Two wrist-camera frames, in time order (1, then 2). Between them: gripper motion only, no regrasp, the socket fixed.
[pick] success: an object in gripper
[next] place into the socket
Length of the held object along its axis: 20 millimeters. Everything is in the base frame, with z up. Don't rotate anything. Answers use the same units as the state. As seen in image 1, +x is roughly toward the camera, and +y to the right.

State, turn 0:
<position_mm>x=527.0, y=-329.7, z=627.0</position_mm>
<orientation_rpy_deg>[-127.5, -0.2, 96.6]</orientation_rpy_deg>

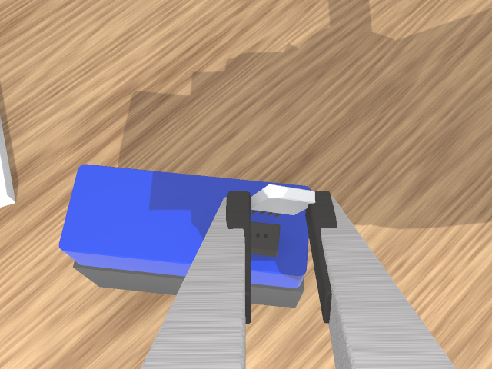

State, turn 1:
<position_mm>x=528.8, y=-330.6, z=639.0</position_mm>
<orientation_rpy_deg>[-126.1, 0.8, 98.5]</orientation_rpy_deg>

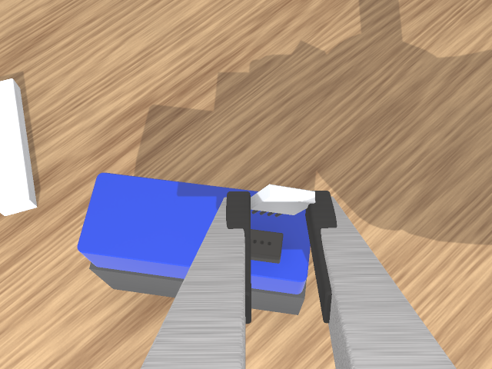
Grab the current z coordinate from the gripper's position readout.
639.0
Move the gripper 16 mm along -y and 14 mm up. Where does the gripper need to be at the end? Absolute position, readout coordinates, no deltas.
x=528.8, y=-346.6, z=653.0
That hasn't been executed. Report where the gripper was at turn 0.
x=527.0, y=-329.7, z=627.0
